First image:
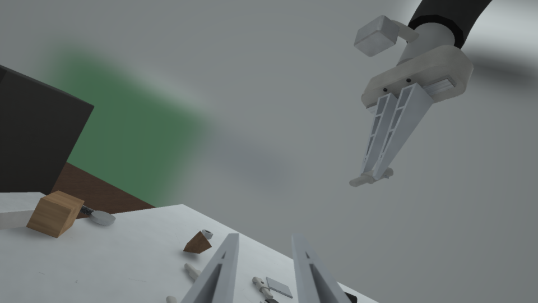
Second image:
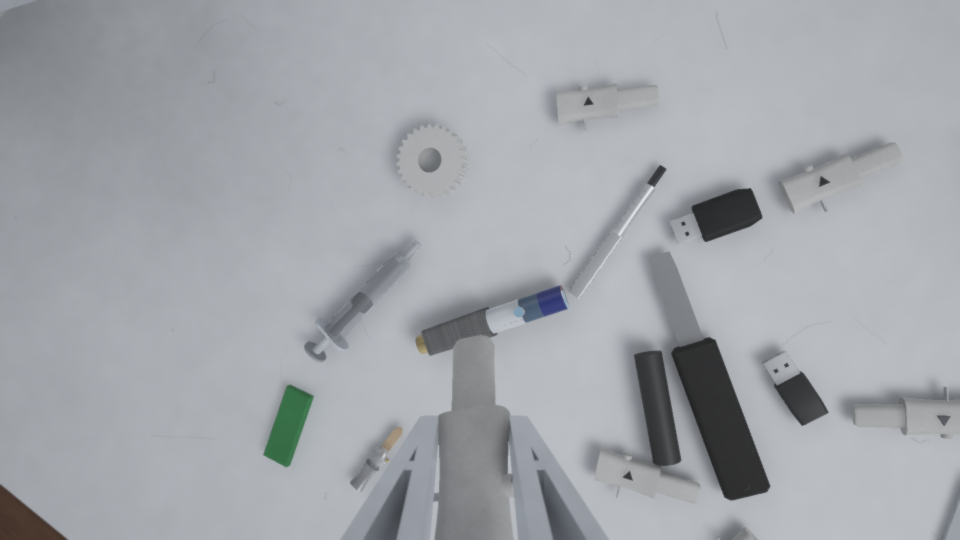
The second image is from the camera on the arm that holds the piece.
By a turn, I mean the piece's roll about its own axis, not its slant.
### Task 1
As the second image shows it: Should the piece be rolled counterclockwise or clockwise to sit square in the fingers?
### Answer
Clockwise
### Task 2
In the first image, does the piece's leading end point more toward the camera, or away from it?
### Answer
Toward
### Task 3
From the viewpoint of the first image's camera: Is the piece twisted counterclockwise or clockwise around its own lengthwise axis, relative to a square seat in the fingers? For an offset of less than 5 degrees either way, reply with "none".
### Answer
Clockwise
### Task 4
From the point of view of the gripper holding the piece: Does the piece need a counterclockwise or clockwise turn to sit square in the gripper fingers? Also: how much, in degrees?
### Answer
Clockwise, 21 degrees
